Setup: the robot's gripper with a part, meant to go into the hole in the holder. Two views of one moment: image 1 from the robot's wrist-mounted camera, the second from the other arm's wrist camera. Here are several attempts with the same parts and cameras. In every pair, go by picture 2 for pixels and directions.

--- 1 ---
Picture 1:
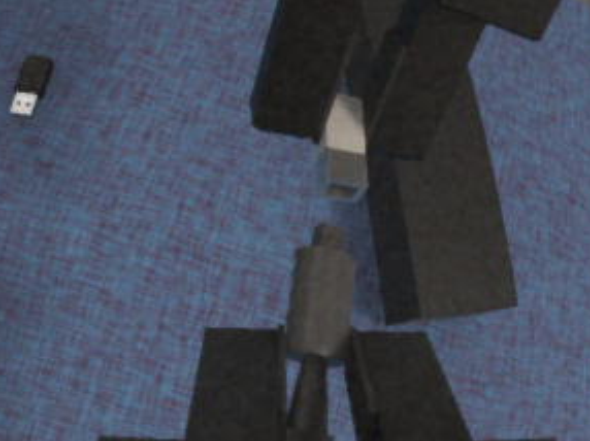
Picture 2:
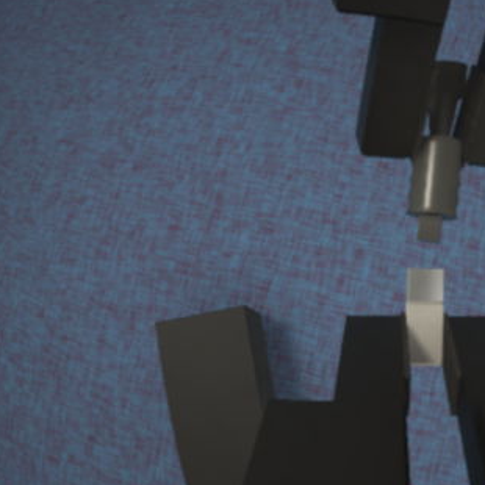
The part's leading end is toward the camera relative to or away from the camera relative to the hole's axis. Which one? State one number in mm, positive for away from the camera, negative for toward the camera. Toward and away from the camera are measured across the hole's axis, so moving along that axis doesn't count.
4.0
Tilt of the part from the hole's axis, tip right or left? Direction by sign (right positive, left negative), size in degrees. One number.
-5.6
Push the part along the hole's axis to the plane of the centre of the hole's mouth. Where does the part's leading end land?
(428, 268)

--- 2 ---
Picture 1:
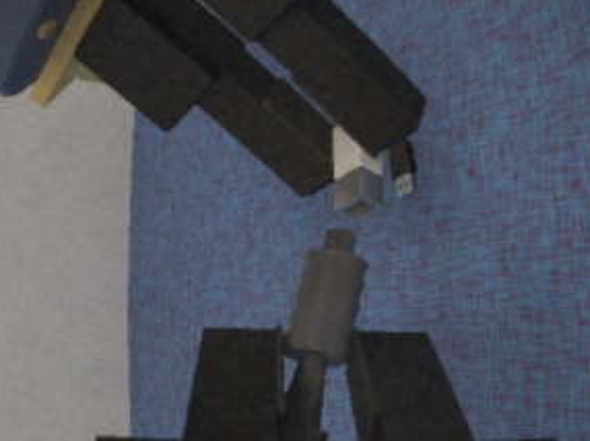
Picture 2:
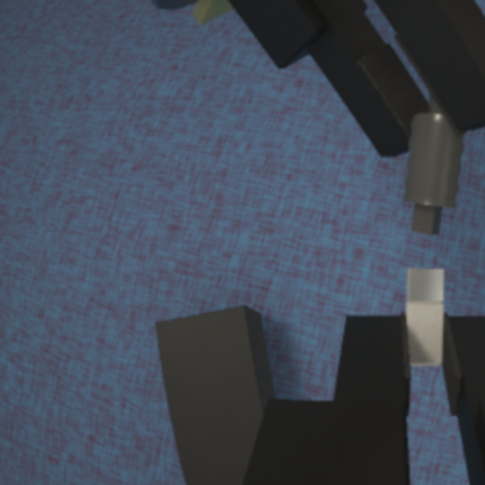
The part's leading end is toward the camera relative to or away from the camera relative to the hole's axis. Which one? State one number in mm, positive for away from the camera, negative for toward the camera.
-5.7
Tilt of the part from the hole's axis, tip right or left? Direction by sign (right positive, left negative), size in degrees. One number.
-7.0
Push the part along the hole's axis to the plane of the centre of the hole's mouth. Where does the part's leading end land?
(424, 268)

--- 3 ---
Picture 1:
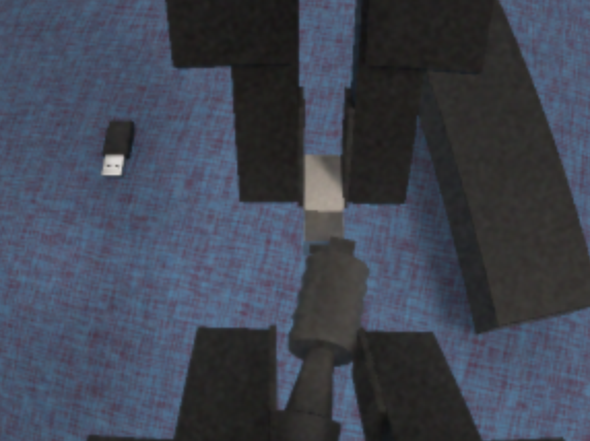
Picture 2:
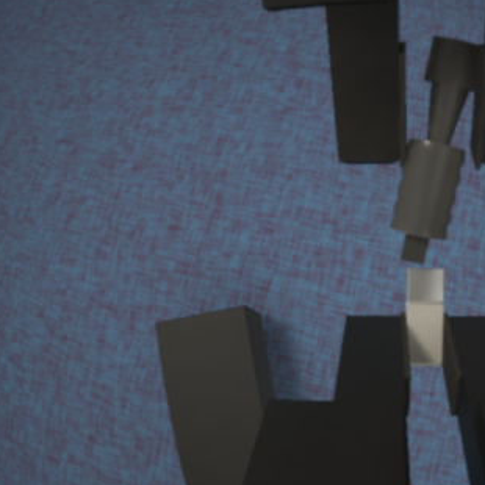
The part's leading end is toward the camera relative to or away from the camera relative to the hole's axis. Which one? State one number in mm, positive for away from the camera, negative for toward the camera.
-6.7
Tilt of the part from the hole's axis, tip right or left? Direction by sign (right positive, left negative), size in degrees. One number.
-11.9
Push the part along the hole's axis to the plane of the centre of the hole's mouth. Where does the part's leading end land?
(411, 268)

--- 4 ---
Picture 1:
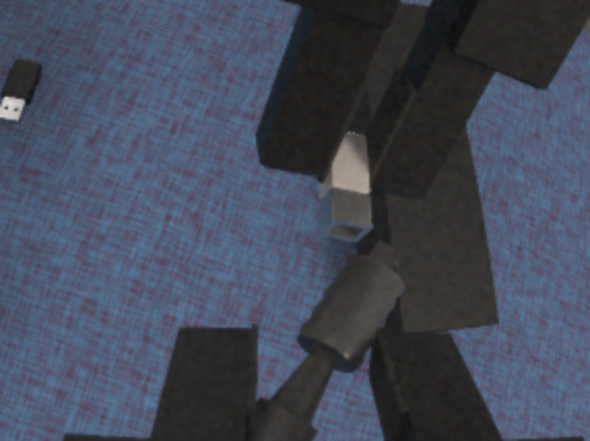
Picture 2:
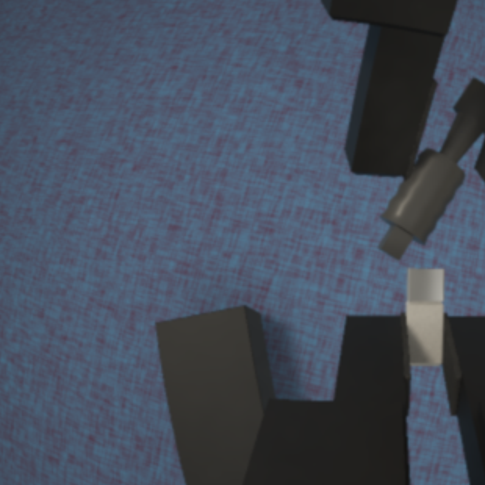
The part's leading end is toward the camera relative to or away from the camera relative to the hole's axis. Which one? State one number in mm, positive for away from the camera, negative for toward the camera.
-1.8
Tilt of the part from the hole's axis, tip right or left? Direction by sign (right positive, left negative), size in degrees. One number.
-30.8
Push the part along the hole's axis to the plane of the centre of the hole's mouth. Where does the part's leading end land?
(387, 268)

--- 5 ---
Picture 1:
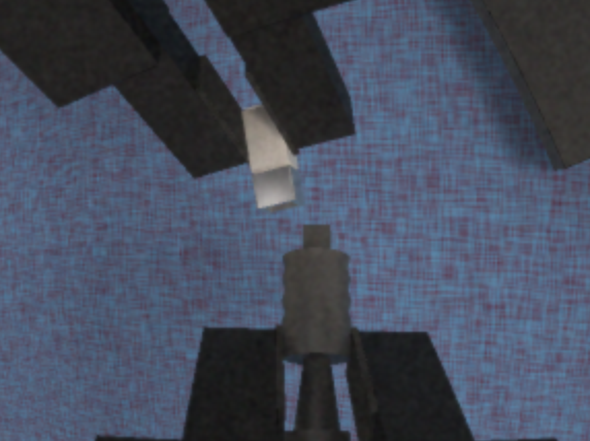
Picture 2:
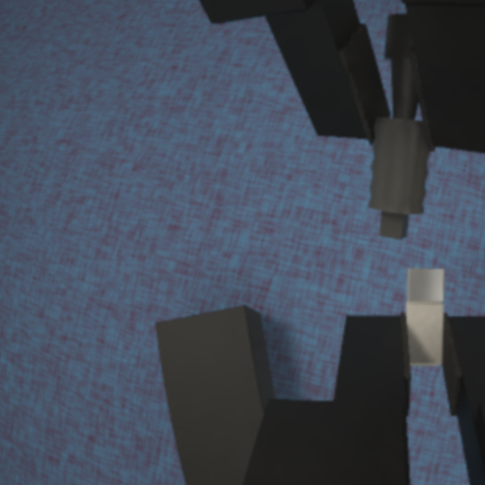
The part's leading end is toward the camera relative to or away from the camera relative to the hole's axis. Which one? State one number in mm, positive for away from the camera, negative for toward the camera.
-5.7
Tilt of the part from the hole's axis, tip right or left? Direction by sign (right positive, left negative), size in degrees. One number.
-5.1
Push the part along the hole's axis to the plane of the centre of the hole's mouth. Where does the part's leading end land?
(392, 268)

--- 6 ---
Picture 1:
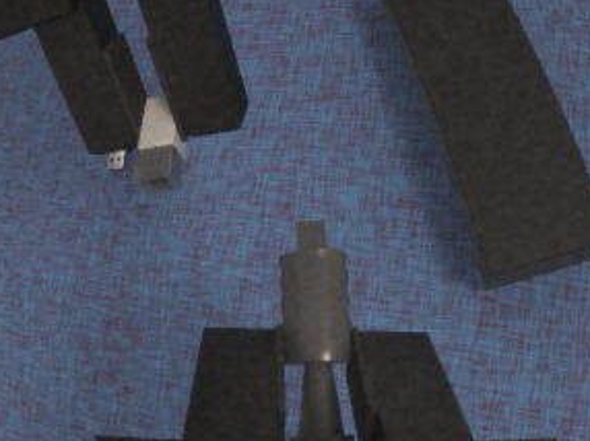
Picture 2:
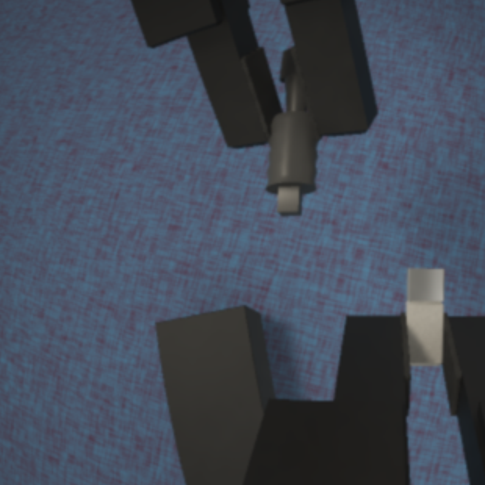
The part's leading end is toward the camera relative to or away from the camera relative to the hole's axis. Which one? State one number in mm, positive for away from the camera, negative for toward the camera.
3.3
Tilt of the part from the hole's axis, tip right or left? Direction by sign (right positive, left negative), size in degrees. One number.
0.0
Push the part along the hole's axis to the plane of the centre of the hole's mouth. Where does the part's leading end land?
(288, 267)
